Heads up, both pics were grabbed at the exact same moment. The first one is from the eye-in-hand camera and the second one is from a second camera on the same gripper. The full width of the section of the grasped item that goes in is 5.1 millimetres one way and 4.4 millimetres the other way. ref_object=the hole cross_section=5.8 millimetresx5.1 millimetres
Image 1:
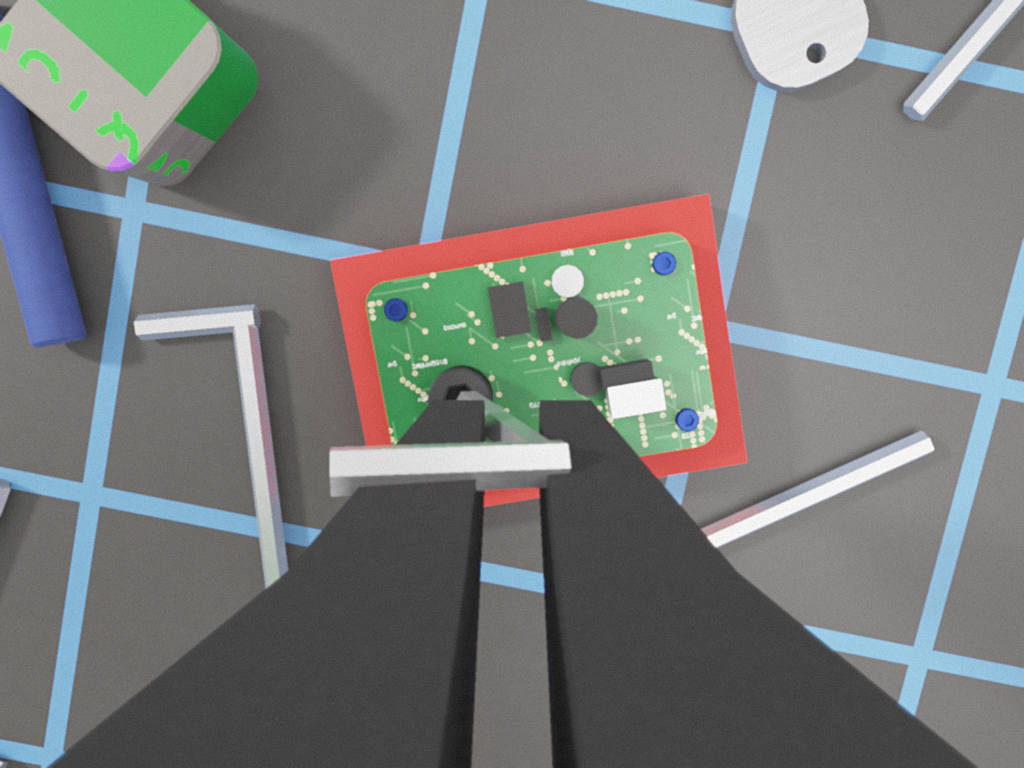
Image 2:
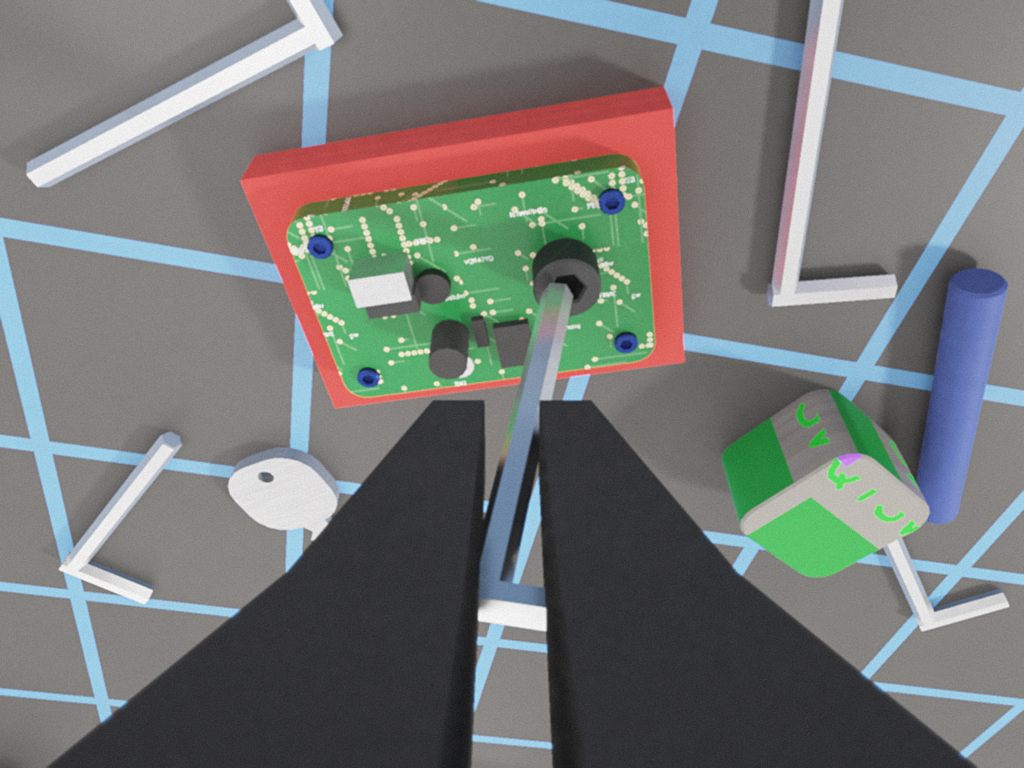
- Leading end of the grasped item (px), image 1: (468, 403)
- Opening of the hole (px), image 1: (459, 400)
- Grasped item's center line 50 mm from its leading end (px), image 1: (521, 448)
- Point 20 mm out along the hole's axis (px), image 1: (451, 417)
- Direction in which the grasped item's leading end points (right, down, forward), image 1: [-0.18, -0.08, 0.98]
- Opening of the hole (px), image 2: (567, 289)
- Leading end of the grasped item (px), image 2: (557, 293)
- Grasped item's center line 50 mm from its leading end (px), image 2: (502, 528)
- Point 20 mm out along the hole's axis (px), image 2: (574, 363)
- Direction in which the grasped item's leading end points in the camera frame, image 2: [0.18, -0.65, 0.74]
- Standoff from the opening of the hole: 1.6 mm
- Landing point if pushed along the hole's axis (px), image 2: (557, 288)
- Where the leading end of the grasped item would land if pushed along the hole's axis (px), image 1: (469, 402)
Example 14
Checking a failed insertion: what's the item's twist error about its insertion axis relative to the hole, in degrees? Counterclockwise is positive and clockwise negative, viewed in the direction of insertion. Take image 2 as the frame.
-10°
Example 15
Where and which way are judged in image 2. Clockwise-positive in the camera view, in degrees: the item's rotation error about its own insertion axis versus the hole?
10°
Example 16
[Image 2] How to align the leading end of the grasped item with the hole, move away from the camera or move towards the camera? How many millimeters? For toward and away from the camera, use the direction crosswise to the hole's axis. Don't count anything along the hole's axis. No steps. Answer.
Away, 0.5 mm
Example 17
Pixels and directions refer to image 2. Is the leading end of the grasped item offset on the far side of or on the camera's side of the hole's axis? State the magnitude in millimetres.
Camera's side, 0.5 mm
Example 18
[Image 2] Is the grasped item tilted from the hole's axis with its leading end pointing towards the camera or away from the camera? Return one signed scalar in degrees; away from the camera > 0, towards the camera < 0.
0
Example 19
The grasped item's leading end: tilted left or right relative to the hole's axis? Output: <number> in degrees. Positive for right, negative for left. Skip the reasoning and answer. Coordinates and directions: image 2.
10
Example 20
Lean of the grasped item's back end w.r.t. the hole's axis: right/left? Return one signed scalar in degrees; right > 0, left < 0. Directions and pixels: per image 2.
-10
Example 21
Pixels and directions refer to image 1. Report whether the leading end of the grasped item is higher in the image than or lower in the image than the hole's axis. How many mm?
Lower, 0.3 mm
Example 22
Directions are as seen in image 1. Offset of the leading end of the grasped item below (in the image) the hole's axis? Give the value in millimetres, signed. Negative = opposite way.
0.3
